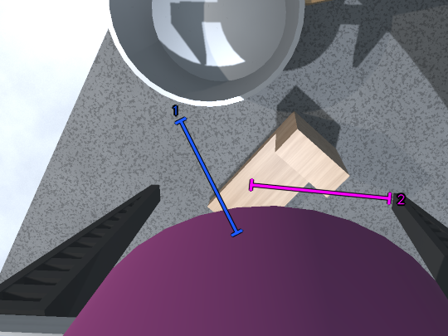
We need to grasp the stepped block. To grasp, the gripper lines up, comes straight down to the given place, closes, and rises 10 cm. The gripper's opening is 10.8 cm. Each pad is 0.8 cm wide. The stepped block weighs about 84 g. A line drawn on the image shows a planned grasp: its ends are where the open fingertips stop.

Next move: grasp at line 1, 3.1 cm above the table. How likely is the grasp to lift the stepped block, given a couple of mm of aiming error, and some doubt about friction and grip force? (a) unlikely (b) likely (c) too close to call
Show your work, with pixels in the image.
Open fingertips: (180, 120) and (236, 232)
Way in: clear.
Between the pads: nothing. They close 1.8 cm short of it.
Answer: a
